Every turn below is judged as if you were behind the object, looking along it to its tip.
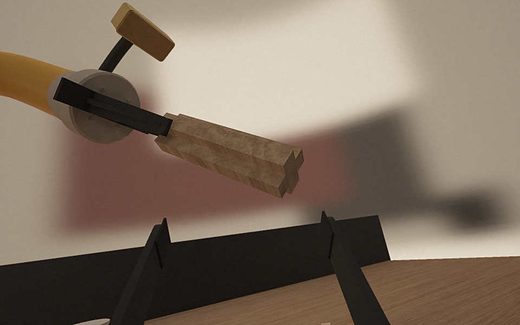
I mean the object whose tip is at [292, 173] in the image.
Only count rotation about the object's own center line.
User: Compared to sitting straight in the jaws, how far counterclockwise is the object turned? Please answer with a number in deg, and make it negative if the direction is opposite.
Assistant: 27
